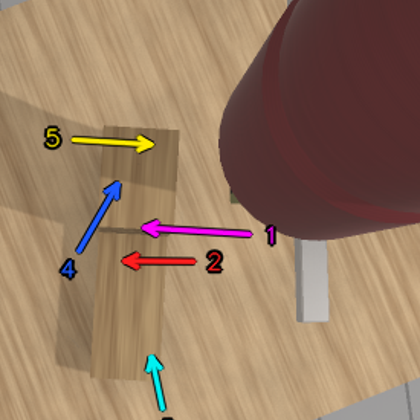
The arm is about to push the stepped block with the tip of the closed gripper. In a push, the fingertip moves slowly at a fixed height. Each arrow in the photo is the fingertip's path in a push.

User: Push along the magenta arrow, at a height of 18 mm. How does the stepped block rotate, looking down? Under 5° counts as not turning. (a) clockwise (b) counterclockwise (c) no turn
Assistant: c

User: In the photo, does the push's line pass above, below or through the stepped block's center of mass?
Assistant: Through it

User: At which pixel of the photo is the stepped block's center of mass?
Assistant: [133, 227]

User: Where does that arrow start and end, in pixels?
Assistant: From [249, 234] to [144, 227]
